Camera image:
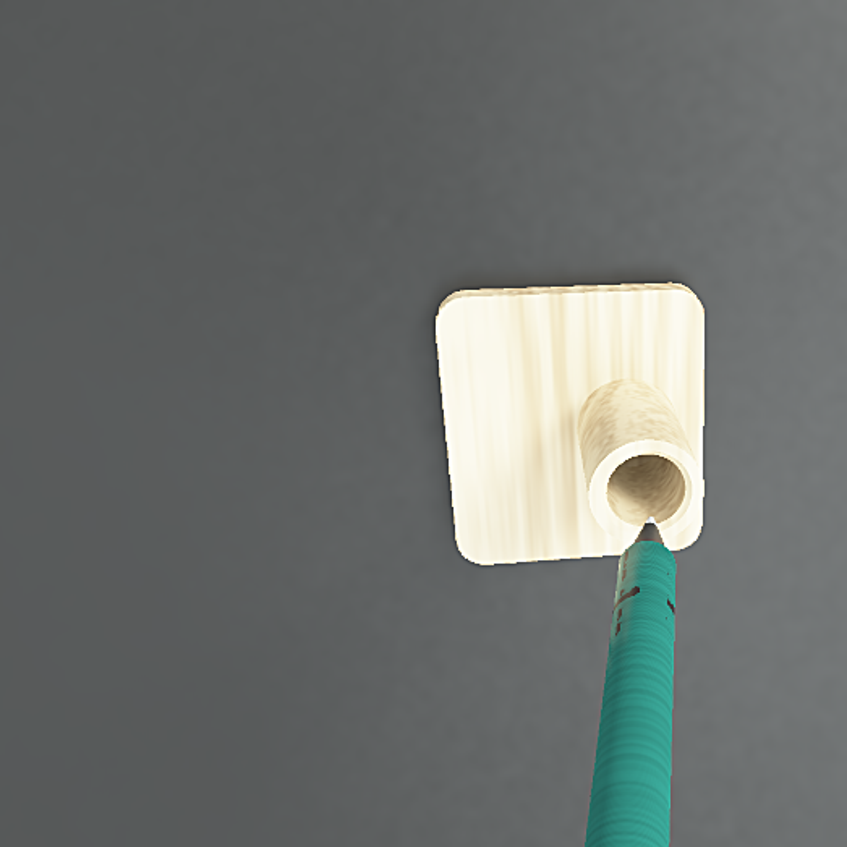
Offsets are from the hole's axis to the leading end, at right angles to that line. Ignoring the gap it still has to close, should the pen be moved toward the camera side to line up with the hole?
Yes
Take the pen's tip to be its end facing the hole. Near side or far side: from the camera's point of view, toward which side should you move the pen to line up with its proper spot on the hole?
Near side
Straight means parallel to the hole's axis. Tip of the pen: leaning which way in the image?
Right
